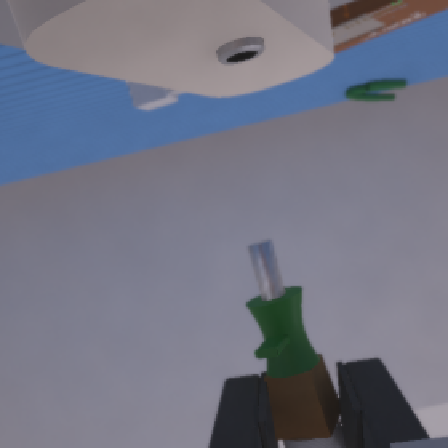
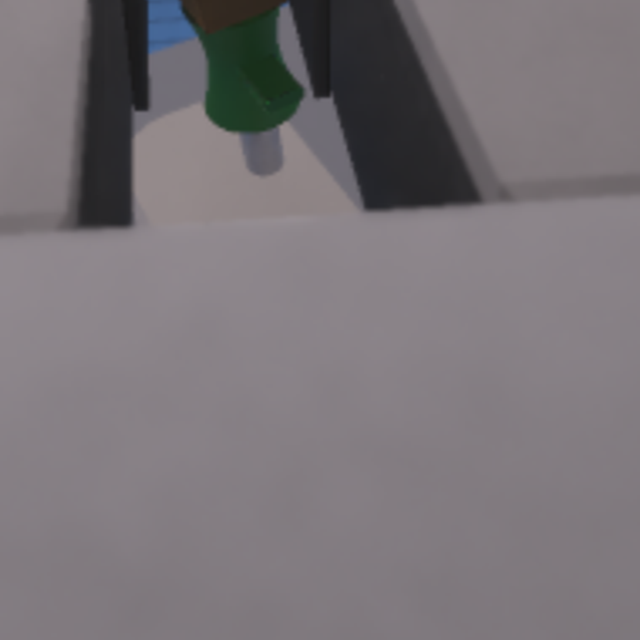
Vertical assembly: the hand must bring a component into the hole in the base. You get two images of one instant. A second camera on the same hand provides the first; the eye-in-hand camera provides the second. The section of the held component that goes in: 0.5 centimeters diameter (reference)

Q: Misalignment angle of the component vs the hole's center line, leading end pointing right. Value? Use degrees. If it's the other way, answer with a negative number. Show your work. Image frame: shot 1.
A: Leading end at x=259, y=242
30 mm back along its center line: x=297, y=383
If it were straight, that would be at x=289, y=384
The difference has a component of 8.8 px right
At about 4.55 px/mm, that's 8.8 / 4.55 = 1.9 mm
Its rear end leans asin(1.9 / 30) = 4° that way, so its leading end points left
So: -4

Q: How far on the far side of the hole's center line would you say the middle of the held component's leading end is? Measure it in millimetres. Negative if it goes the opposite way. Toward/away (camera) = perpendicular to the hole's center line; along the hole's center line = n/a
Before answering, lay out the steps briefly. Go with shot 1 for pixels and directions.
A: Shot 1: leading end at x=259, y=242, hole at x=241, y=56
Shot 2: leading end at x=265, y=162, hole at x=253, y=273
Let g be the gap along the axis, d the offset away from shot 1's camera, and s the offset to the right in shot 1
s ≈ -3.6 mm
In shot 1 it looks 27.3 mm out along the axis: 0.98 g + 0.21 d = 27.3
In shot 2 it looks 12.9 mm out along the axis: 0.64 g + 0.76 d + 0.02 s = 12.9
Solving: g = 29.5 mm, d = -7.8 mm
So: -7.8
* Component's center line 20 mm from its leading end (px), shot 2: x=239, y=37
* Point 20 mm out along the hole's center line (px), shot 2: x=240, y=175
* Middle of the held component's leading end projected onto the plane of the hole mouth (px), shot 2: x=283, y=318
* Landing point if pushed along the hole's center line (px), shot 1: x=218, y=49

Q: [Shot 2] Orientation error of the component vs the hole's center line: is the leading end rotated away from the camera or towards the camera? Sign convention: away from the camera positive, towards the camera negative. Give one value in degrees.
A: 0

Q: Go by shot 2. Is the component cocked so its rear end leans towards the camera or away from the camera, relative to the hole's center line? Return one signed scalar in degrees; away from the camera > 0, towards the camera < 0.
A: 0
